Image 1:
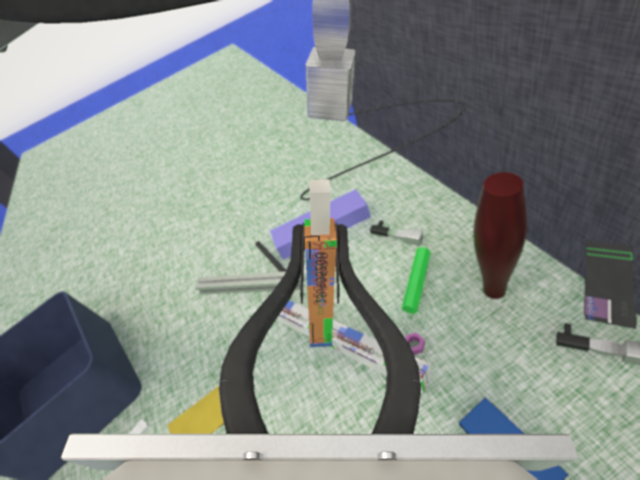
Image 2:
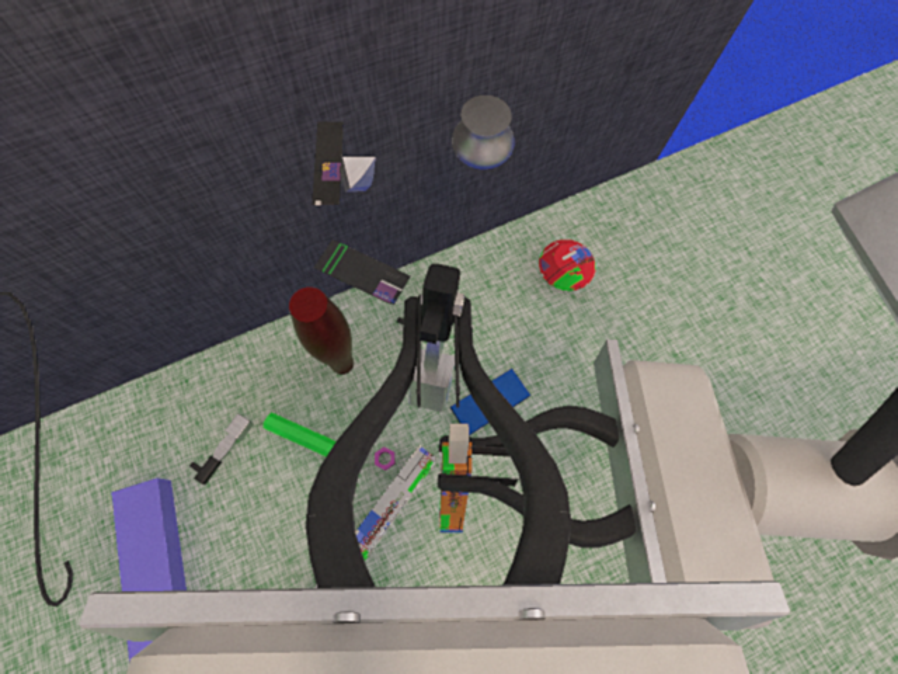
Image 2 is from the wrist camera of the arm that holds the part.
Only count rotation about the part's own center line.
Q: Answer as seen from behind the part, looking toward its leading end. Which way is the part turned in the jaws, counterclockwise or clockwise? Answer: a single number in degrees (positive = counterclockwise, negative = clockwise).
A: -13

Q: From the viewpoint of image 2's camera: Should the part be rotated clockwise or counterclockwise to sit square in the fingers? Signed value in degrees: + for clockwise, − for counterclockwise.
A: -13

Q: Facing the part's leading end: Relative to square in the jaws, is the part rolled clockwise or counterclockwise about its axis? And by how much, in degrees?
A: counterclockwise, 13°

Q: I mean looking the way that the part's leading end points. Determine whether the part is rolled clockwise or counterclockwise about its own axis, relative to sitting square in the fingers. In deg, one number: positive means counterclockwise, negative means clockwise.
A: -13

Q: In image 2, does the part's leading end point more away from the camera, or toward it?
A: away
